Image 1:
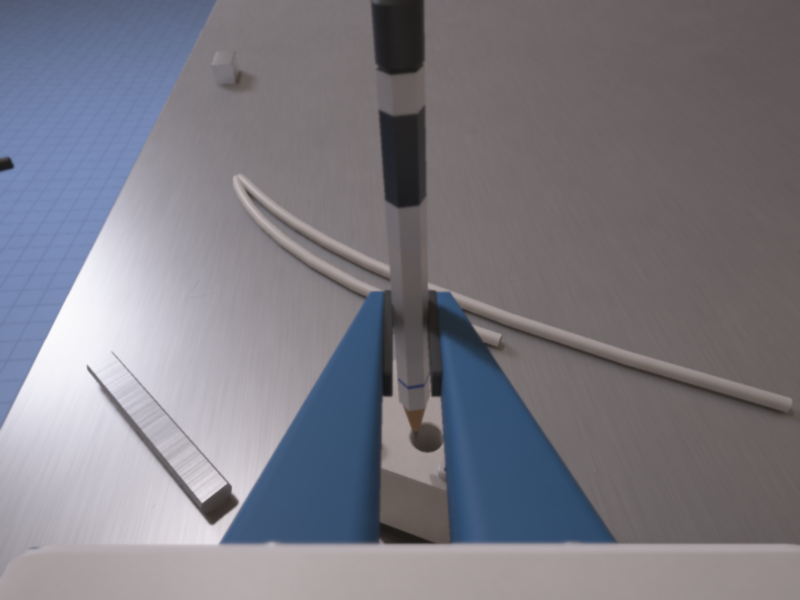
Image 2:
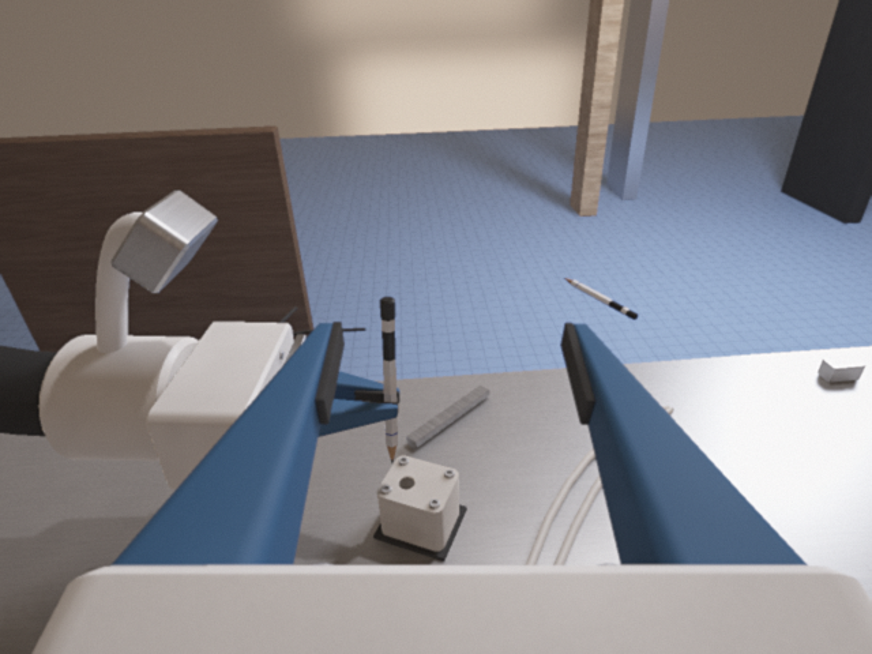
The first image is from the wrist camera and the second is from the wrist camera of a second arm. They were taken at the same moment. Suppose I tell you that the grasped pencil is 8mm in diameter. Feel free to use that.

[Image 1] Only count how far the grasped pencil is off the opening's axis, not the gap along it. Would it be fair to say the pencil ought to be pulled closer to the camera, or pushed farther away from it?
pushed
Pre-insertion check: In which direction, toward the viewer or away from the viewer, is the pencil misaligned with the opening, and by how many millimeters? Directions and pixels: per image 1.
Toward the viewer, 8 mm
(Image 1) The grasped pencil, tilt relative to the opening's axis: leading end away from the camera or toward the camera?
Toward
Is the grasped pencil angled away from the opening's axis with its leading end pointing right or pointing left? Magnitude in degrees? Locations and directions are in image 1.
Right, 3°
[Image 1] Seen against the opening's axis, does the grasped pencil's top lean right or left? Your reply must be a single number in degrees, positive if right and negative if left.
-3
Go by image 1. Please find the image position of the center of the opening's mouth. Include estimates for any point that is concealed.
(427, 437)
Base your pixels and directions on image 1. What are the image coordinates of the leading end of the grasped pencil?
(416, 436)
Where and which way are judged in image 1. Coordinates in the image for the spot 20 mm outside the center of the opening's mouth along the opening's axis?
(430, 396)
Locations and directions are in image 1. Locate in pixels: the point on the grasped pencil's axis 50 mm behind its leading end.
(410, 298)
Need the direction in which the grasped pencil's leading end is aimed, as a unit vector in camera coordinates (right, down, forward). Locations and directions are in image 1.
[0.04, 0.76, 0.65]
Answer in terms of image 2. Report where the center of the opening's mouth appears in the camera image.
(406, 482)
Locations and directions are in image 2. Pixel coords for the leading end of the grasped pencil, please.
(392, 463)
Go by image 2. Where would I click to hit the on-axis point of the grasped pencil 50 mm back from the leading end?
(390, 395)
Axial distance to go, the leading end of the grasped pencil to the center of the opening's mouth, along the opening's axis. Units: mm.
13 mm
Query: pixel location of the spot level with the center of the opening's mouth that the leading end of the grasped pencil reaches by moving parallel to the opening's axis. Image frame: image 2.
(393, 478)
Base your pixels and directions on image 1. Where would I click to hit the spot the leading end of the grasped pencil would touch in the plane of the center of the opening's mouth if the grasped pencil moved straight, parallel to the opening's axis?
(414, 461)
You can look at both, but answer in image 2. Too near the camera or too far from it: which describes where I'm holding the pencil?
Too far from it.
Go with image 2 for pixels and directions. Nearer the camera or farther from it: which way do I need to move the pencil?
Nearer the camera.
